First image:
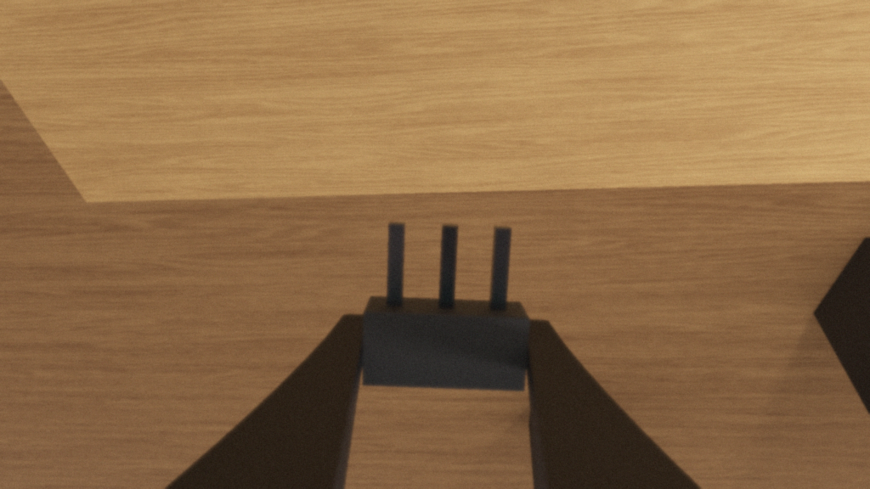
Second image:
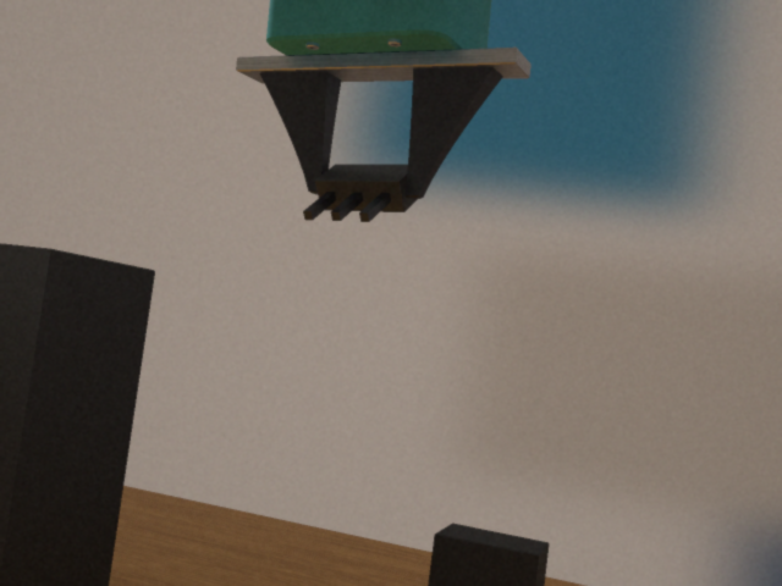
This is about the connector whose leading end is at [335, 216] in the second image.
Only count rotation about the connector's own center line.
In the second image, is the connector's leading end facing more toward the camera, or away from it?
toward
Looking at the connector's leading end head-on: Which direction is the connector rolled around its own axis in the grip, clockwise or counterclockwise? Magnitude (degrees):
counterclockwise, 2°
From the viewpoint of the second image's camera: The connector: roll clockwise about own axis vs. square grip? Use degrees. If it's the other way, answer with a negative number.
-2
